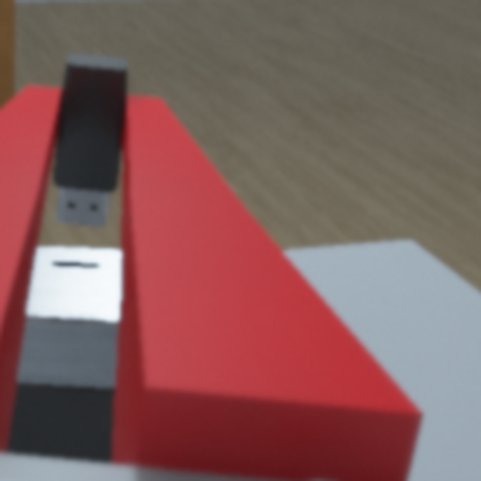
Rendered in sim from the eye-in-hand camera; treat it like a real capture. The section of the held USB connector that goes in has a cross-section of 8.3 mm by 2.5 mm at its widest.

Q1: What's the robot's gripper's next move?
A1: Swing the held USB connector's top 5 degrees left, pivoting on its leading end. Roll it 3 degrees clockwise, as seen from its top. Shift the held USB connector 1 mm left and 4 mm away from the camera. Then slide it straight in.

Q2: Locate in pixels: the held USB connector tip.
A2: [81, 222]

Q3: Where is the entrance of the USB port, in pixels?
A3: [76, 264]

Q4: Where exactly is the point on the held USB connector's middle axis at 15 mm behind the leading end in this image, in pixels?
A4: [90, 135]

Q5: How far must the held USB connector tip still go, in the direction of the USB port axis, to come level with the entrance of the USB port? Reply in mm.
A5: 9 mm

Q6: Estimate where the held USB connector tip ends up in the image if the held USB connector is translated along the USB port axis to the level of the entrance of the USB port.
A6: [80, 274]
